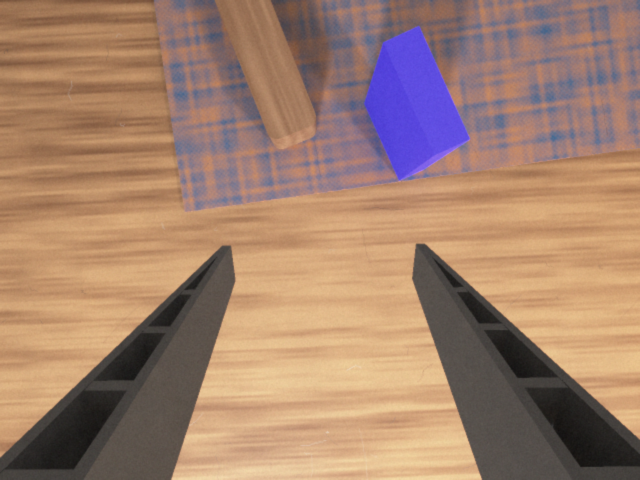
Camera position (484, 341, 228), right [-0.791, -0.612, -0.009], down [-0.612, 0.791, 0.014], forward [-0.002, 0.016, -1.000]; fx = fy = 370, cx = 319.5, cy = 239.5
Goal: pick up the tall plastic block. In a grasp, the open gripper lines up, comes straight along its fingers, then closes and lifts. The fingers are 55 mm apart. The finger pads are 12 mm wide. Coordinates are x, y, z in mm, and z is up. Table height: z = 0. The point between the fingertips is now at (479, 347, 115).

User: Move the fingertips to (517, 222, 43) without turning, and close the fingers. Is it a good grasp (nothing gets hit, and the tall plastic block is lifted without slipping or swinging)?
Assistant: No
